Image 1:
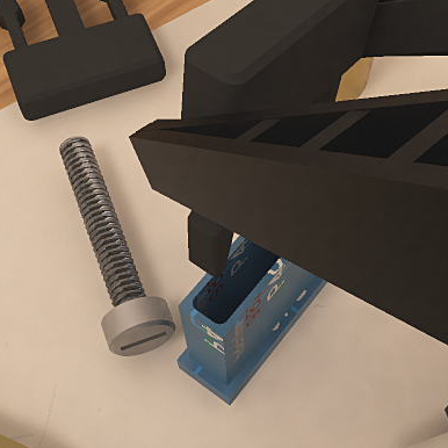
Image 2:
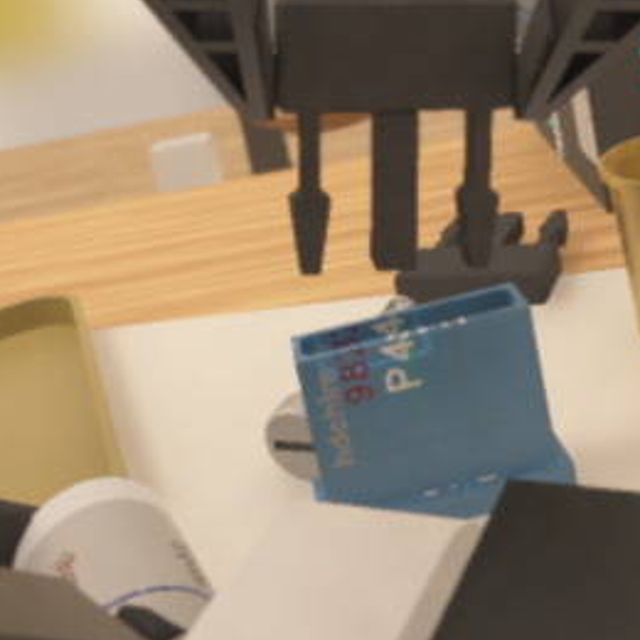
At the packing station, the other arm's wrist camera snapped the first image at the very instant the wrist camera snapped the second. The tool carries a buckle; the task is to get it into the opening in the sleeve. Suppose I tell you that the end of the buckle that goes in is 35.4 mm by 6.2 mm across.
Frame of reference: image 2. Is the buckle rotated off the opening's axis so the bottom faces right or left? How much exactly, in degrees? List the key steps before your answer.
Bottom at (393, 265)
30 mm back along its center line: (394, 90)
If it were straight, that would be at (357, 95)
The difference has a component of 37.7 px right
At about 6.1 px/mm, that's 37.7 / 6.1 = 6.2 mm
Its tail end leans asin(6.2 / 30) = 12° that way, so its bottom points left
So: Left, 12°
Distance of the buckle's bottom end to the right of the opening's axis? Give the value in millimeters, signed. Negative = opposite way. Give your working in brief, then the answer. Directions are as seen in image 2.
Bottom at (393, 265), opening at (407, 321)
Gap along the axis ≈ 9.3 mm
Pushed straight in, it lands at (403, 316)
Its miss has a component of 2.5 px left
Scale that way ≈ 5.91 px/mm
Offset = 2.5 / 5.91 = 0.4 mm
So: -0.4
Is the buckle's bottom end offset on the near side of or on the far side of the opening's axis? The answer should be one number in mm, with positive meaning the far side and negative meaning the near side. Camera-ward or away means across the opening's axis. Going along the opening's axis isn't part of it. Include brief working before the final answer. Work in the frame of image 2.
Image 2: bottom at (393, 265), opening at (407, 321)
Image 1: bottom at (254, 215), opening at (264, 245)
Let g be the gap along the axis, d the offset away from image 2's camera, and s the offset to the right in image 2
s ≈ -0.4 mm
In image 2 it looks 9.4 mm out along the axis: 0.91 g + 0.42 d = 9.4
In image 1 it looks -1.9 mm across the axis (right is positive): -0.76 d + 0.66 s = -1.9
Solving: g = 9.3 mm, d = 2.2 mm
So: +2.2
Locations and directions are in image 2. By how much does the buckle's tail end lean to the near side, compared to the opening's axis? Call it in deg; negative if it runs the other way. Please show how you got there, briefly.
If it were straight, the buckle would be seen about 69° from end-on
It's seen about 70° from end-on
Its tail end leans 70 - 69 = 1° to the far side, so its bottom points to the near side
So: -1
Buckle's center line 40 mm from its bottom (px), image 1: (290, 32)
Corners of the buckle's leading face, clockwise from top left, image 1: (187, 259), (289, 161), (315, 176), (215, 278)
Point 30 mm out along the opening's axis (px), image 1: (266, 154)
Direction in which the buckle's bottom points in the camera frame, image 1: [-0.12, 0.57, 0.81]
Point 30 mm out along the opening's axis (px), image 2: (372, 152)
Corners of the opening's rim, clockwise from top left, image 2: (298, 338), (506, 287), (519, 304), (302, 358)
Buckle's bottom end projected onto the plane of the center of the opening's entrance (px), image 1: (254, 240)
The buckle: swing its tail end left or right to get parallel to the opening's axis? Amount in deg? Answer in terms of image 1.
Left, 7°
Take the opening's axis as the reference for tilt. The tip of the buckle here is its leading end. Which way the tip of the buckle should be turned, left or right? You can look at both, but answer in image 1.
It should be turned to the right.
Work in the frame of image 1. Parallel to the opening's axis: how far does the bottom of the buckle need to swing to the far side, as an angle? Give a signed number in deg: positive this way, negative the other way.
+10
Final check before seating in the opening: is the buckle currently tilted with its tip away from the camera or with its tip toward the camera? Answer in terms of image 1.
It is tilted with its tip 10° toward the camera.
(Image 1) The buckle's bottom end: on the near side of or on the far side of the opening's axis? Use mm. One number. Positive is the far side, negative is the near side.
+1.1
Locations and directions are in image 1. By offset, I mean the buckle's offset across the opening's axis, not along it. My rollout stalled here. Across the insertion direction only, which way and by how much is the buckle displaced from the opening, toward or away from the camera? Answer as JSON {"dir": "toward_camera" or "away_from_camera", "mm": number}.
{"dir": "away_from_camera", "mm": 1.1}
